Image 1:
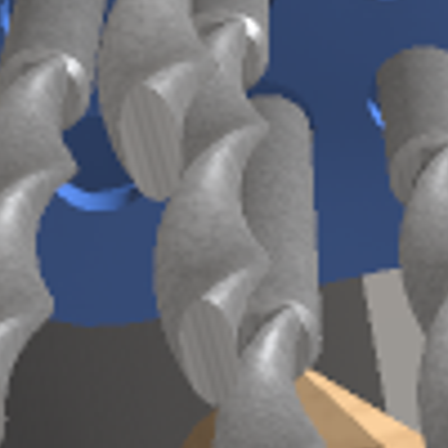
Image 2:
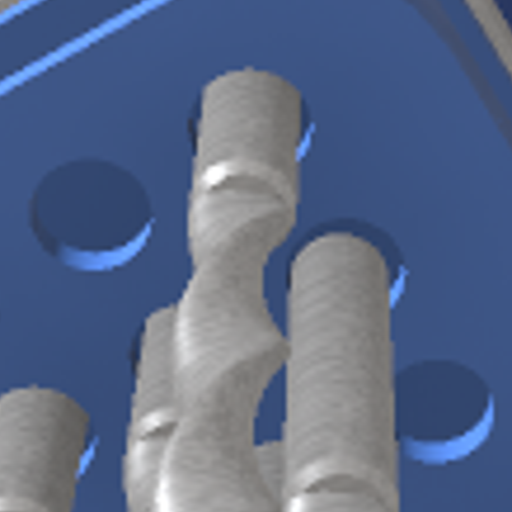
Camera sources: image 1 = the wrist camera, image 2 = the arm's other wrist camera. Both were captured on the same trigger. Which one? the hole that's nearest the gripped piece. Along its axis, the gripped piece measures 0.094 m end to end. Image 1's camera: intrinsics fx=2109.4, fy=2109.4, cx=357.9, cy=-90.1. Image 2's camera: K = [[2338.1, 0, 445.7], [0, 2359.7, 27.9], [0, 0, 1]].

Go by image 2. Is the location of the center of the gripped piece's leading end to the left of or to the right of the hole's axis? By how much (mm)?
Left, 1 mm

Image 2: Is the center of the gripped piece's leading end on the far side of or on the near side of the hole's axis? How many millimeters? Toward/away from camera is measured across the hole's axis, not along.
0 mm
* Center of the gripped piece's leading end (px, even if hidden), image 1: (266, 130)
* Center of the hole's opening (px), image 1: (261, 130)
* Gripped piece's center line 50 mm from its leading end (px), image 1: (269, 398)
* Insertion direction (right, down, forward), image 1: [-0.05, -0.36, 0.93]
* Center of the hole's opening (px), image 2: (345, 272)
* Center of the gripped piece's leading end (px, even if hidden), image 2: (339, 273)
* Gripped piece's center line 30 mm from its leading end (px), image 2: (340, 436)
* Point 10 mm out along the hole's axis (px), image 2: (346, 322)
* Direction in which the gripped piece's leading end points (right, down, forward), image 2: [-0.05, -0.36, 0.93]
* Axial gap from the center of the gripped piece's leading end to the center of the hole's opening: 1 mm
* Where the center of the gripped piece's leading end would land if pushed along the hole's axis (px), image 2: (339, 268)
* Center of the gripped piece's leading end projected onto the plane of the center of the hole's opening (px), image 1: (266, 126)
